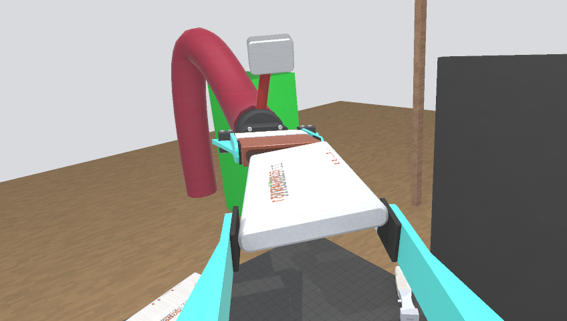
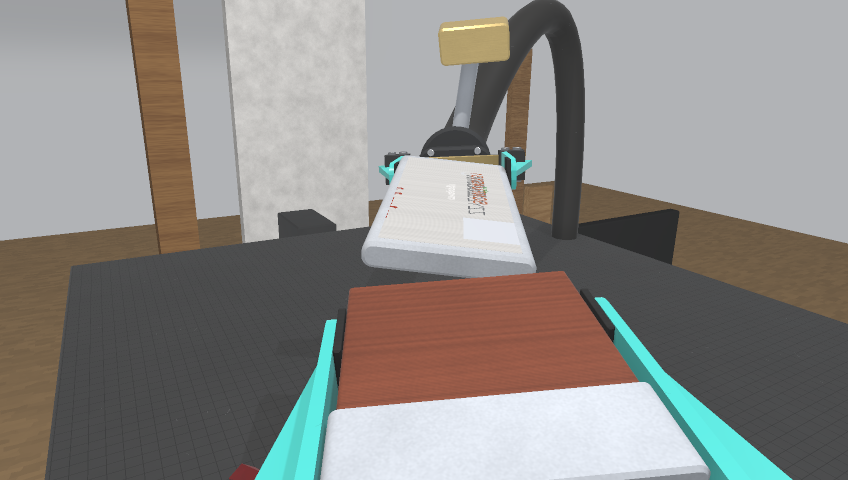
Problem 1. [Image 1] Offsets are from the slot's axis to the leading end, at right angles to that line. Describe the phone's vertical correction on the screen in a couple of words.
Move it down
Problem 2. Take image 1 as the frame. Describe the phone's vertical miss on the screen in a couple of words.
Too far up
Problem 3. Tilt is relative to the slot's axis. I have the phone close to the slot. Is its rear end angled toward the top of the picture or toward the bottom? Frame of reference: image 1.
Bottom
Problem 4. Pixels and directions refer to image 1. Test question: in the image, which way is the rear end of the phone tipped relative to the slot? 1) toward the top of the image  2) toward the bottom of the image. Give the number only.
2
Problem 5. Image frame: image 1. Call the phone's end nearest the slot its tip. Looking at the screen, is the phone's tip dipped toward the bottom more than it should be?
No
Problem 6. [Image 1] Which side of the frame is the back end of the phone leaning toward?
Left
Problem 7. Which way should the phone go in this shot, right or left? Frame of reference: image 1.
It should go left.
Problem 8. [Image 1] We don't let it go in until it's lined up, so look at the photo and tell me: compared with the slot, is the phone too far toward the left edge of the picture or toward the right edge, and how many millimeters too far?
Toward the right edge, 1 mm
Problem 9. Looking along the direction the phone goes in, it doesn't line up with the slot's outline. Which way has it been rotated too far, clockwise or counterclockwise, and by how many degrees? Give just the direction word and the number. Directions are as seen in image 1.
counterclockwise 9
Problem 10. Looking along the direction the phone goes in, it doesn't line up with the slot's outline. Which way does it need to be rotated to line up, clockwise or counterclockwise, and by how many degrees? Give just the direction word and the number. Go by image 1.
clockwise 9
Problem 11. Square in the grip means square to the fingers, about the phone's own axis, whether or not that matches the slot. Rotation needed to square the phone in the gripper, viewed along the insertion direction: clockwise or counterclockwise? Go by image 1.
Clockwise
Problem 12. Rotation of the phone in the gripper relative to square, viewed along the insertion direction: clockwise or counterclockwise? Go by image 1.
Counterclockwise
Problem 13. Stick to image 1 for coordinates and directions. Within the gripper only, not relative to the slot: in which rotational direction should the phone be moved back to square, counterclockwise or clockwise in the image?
Clockwise
